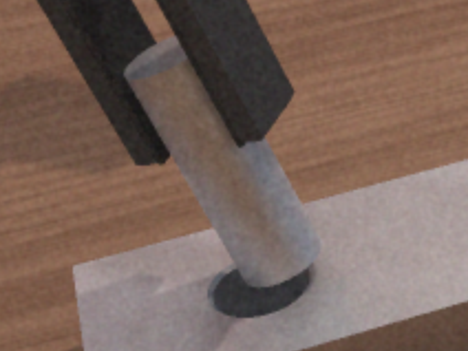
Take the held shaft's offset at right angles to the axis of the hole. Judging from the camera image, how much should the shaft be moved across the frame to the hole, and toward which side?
5.0 mm toward the left

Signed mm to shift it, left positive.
5.0 mm

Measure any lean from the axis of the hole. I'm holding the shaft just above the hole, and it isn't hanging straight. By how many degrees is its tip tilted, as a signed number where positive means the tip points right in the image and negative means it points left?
14°

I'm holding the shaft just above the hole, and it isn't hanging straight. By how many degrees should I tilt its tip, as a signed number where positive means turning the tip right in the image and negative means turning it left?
-14°

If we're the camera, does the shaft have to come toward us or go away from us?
toward us

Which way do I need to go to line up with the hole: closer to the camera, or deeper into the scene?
Closer to the camera.

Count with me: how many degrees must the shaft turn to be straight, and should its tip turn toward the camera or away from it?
9 degrees, away from the camera.

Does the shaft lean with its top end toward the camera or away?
away

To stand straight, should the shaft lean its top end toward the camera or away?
toward
